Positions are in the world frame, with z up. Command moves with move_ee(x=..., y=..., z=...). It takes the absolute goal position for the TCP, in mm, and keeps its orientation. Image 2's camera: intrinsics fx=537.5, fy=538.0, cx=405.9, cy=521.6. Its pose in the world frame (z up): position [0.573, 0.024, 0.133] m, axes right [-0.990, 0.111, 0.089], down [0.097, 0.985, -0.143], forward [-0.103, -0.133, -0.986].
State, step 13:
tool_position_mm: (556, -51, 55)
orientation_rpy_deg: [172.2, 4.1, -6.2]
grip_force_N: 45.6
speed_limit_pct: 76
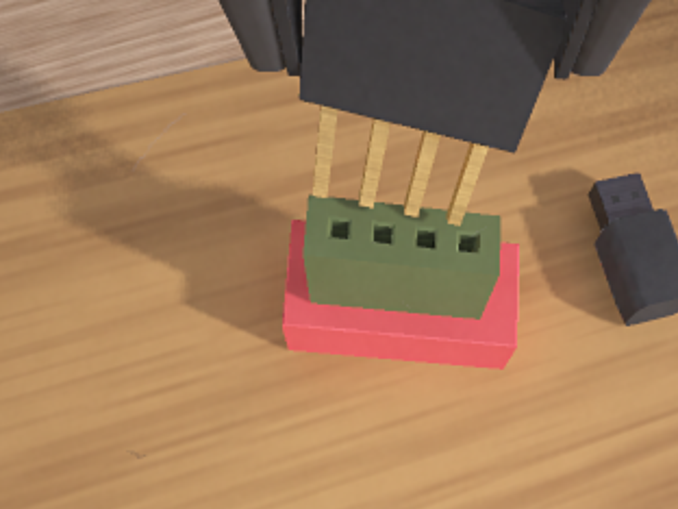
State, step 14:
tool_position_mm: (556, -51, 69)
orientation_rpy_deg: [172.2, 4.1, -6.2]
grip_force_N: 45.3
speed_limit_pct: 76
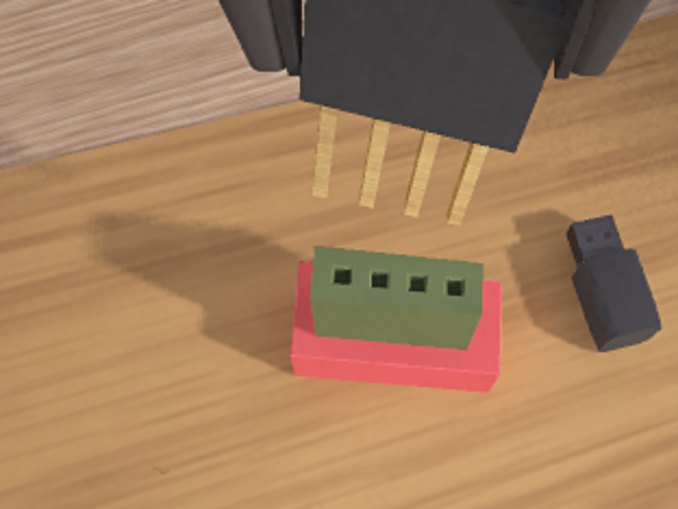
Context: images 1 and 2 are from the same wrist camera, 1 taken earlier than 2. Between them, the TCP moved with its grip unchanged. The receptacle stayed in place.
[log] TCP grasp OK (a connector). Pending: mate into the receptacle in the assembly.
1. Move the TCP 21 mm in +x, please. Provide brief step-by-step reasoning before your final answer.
Now at (556, -51, 69)
Move by (21, 0, 0)
x: 556 + 21 = 577
y: -51 + 0 = -51
z: 69 + 0 = 69
=> move_ee(x=577, y=-51, z=69)
